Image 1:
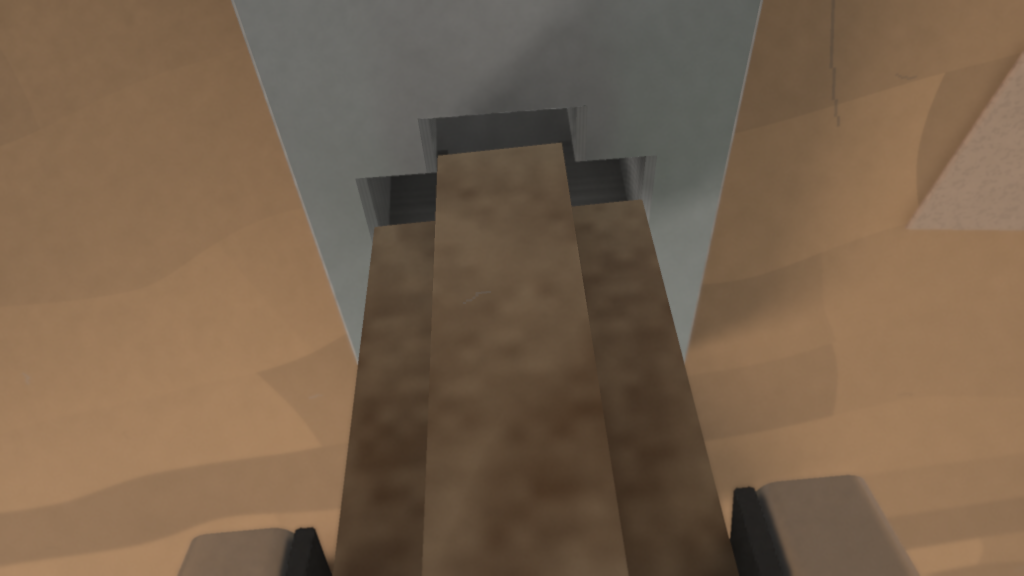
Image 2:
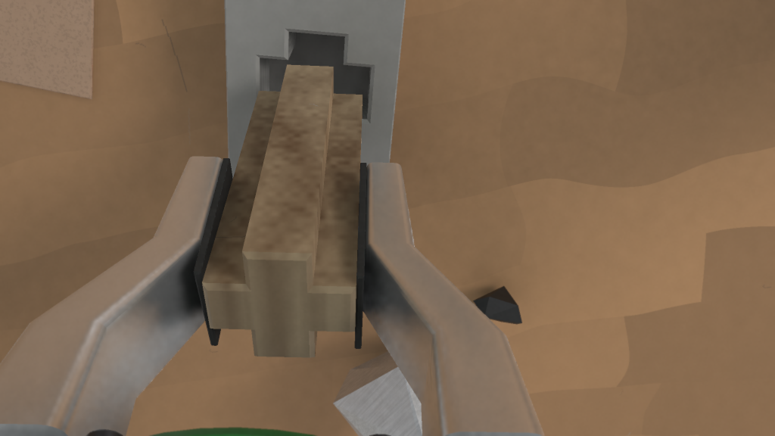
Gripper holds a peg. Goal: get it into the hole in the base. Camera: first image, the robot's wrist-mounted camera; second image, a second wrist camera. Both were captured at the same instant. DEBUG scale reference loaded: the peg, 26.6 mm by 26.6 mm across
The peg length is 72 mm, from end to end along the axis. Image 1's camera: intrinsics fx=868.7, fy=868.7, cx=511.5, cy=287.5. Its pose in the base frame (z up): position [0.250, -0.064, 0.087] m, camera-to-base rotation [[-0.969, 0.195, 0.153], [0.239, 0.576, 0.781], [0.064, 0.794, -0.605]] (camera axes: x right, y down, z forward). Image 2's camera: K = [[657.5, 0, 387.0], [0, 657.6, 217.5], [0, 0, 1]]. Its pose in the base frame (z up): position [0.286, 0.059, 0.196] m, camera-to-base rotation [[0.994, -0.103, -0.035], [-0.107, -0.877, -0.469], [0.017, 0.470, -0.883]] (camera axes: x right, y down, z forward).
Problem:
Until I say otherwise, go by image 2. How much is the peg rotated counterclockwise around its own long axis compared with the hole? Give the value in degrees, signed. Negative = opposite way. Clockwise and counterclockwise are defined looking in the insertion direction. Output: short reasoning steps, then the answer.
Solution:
Across its leading end, its midline runs from [264, 109] to [358, 112]
Matched to the hole, that would run from [264, 107] to [358, 114]
So it's rolled about 3° counterclockwise
Final answer: 3
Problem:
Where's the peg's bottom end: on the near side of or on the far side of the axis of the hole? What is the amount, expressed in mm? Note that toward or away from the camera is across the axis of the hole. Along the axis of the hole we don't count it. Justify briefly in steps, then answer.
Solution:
Image 2: leading end at [311, 110], hole at [314, 90]
Image 1: leading end at [512, 252], hole at [509, 219]
Let g be the gap along the axis, d the offset away from image 2's camera, and s the offset to the right in image 2
s ≈ 0.7 mm
In image 2 it looks 5.3 mm out along the axis: 0.31 g + 0.95 d - 0.01 s = 5.3
In image 1 it looks 3.4 mm out along the axis: 0.75 g - 0.65 d - 0.14 s = 3.4
Solving: g = 7.4 mm, d = 3.2 mm
Final answer: Far side, 3.2 mm
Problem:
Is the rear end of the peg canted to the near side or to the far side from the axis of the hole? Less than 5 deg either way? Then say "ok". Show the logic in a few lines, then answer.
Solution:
If it were straight, the peg would be seen about 19° from end-on
It's seen about 30° from end-on
Its rear end leans 30 - 19 = 11° to the far side, so its leading end points to the near side
Final answer: Far side
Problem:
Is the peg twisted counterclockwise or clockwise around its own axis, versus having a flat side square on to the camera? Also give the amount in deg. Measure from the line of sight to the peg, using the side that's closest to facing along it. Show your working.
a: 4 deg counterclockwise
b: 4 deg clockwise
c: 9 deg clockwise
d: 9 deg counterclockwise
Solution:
Across its leading end, its midline runs from [264, 109] to [358, 112]
Square to the camera, that would run from [264, 102] to [357, 118]
So it's rolled about 9° counterclockwise
Final answer: d
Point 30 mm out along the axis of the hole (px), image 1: [530, 464]
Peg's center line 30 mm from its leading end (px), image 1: [529, 496]
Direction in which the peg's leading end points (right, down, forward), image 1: [-0.04, -0.67, 0.74]
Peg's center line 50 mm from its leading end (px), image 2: [292, 232]
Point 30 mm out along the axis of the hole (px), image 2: [303, 128]
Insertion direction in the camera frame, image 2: [-0.02, -0.47, 0.88]
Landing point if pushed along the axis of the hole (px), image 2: [313, 102]
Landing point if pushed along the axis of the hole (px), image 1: [508, 199]
